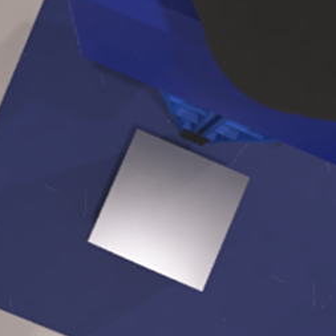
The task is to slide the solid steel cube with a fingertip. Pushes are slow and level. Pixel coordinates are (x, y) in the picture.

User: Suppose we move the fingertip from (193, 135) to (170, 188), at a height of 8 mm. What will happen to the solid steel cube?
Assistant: It slides along with almost no turn.
